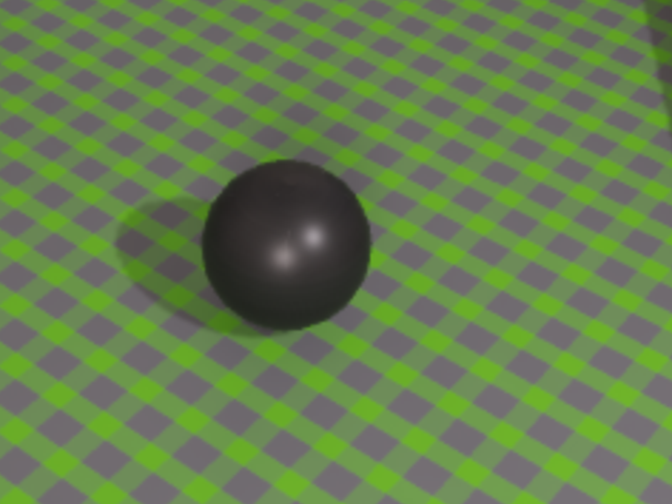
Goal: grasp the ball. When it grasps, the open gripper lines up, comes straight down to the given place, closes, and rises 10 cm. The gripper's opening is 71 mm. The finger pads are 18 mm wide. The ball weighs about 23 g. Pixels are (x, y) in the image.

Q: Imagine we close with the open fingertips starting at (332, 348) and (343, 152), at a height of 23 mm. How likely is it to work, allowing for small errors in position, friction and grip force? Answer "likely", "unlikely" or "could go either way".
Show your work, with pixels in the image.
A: Way in: clear.
The fingers overlap it by 19 mm from their tips.
Width at the pads: 40 mm
Once gripped, the pads press on it about 15° from head-on.
Weight: about 23 g
Center of mass: (286, 245), 12 mm horizontally from the middle of where it's gripped
The pads can hold that.
Answer: likely
